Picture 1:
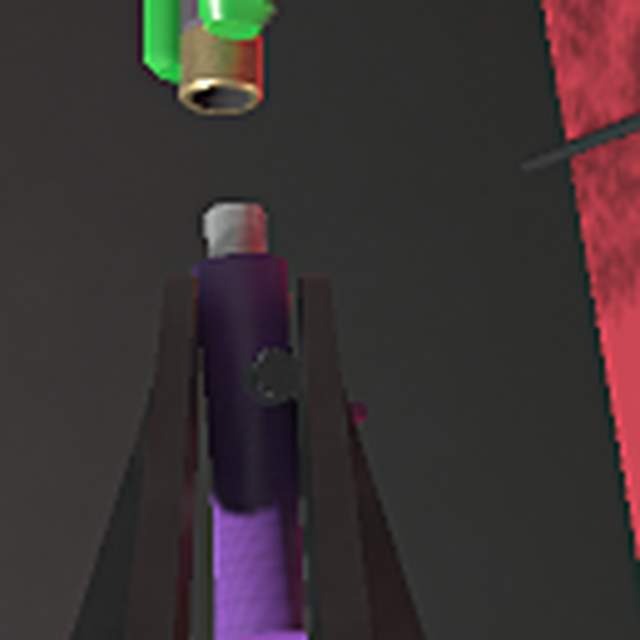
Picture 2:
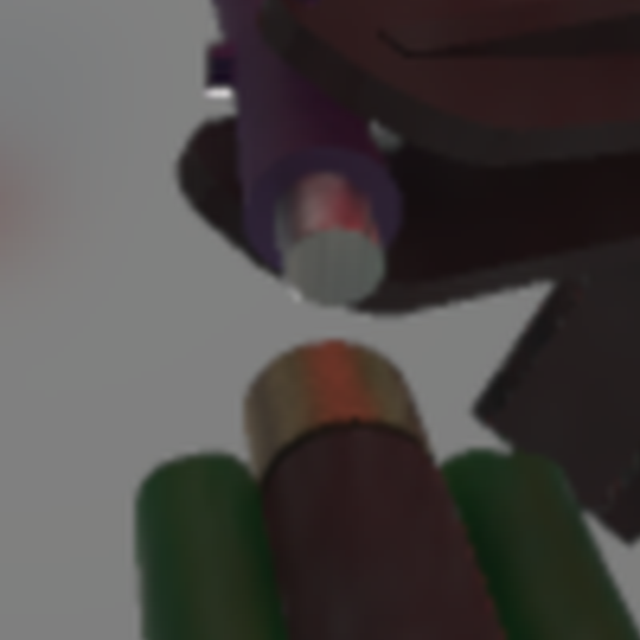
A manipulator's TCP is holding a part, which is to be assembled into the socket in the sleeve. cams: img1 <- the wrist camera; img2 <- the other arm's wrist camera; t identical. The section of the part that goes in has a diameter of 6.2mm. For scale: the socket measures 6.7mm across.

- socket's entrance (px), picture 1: (221, 99)
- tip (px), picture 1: (234, 212)
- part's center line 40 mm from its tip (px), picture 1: (266, 608)
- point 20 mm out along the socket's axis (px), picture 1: (219, 275)
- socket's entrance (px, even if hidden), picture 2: (326, 408)
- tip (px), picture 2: (334, 268)
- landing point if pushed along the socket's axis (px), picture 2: (380, 402)
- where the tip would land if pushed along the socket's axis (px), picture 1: (235, 90)
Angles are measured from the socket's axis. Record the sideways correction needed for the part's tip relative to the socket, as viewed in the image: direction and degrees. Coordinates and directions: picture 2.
Right, 3.2°
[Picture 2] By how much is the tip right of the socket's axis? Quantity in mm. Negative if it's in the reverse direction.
2.9
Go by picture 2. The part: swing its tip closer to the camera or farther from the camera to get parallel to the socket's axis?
closer
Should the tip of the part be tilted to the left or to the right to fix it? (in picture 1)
The tip should be tilted to the right.
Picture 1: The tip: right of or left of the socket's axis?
right
